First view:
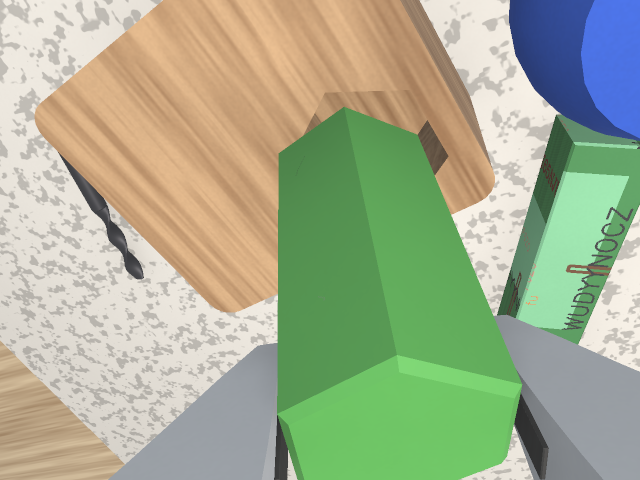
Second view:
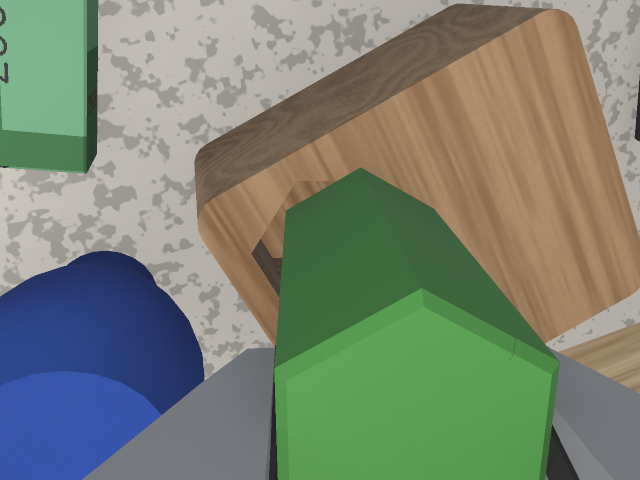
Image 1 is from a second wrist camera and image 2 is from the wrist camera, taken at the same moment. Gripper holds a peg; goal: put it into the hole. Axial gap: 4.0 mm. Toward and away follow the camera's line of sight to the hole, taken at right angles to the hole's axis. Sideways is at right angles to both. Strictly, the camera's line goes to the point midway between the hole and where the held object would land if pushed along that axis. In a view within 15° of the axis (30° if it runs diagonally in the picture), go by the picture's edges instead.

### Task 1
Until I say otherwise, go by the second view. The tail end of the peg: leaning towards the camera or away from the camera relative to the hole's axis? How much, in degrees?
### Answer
Towards, 9°
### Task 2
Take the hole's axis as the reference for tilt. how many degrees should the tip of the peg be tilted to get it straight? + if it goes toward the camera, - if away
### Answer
+9°
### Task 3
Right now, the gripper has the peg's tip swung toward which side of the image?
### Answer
Right
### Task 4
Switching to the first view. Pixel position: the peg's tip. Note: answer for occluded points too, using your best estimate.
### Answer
x=350, y=174
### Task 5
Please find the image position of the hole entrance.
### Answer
x=368, y=157
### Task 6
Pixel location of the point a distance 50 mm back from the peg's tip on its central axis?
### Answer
x=387, y=366
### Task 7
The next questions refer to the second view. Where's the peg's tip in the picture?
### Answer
x=358, y=248
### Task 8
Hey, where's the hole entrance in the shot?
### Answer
x=335, y=250
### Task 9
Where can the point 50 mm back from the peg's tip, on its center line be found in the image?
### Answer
x=398, y=381
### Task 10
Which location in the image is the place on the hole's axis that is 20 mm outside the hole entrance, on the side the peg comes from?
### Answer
x=361, y=295
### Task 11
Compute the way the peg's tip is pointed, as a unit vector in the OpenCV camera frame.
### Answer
[-0.03, -0.30, 0.95]
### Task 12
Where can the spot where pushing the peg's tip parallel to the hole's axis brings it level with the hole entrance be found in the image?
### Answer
x=353, y=240
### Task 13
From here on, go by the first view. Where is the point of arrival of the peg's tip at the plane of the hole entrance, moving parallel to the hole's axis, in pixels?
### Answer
x=351, y=166
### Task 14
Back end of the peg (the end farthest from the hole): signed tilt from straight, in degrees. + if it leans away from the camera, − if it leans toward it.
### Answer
3°
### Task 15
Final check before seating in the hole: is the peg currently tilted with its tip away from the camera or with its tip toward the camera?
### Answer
It is tilted with its tip 3° toward the camera.
